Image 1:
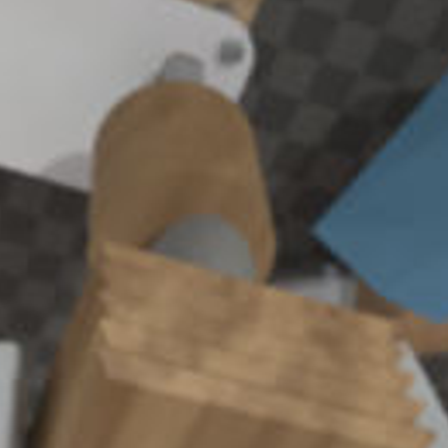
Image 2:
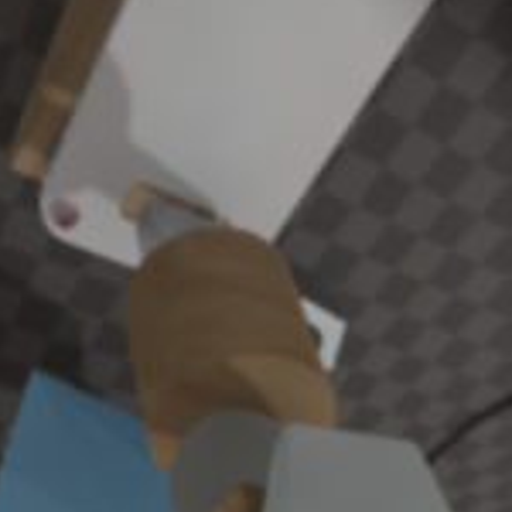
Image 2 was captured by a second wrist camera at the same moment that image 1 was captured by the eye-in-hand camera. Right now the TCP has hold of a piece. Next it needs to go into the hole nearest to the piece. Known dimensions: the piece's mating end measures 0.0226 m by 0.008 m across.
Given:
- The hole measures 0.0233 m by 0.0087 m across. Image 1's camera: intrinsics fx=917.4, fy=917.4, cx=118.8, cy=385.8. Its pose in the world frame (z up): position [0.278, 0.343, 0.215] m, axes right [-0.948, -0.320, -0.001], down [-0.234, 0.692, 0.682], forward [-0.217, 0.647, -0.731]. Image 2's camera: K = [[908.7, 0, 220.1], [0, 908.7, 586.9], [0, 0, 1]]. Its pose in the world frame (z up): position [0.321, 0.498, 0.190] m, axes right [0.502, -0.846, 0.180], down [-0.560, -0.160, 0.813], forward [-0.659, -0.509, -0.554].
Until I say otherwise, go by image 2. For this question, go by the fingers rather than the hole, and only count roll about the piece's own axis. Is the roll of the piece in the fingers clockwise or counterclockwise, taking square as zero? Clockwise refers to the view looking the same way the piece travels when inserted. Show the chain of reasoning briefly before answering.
Across its tip, its midline runs from (141, 211) to (236, 250)
Square in the fingers, that would run from (136, 227) to (242, 236)
So it's rolled about 19° clockwise
=> Clockwise
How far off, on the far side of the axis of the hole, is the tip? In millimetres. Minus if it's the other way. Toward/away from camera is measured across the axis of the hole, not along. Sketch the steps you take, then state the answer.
Image 2: tip at (190, 231), hole at (175, 218)
Image 1: tip at (168, 105), hole at (168, 105)
Let g be the gap along the axis, d the offset away from image 2's camera, and s the offset to the right in image 2
s ≈ 2.1 mm
In image 2 it looks 3.1 mm out along the axis: 0.56 g + 0.83 d - 0.01 s = 3.1
In image 1 it looks 0.0 mm across the axis (right is positive): 0.96 d - 0.29 s = 0.0
Solving: g = 4.6 mm, d = 0.6 mm
=> 0.6
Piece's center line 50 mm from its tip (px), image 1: (180, 240)
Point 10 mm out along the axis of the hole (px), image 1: (170, 127)
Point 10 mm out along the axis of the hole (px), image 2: (183, 248)
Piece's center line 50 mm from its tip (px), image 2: (238, 411)
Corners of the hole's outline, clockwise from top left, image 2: (133, 176), (236, 221), (214, 256), (113, 214)
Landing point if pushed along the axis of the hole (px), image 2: (186, 218)
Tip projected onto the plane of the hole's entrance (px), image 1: (168, 96)
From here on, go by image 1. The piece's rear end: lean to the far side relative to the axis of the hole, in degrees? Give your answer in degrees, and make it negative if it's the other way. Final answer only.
0
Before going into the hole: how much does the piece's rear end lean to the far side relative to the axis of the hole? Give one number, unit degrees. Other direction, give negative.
0
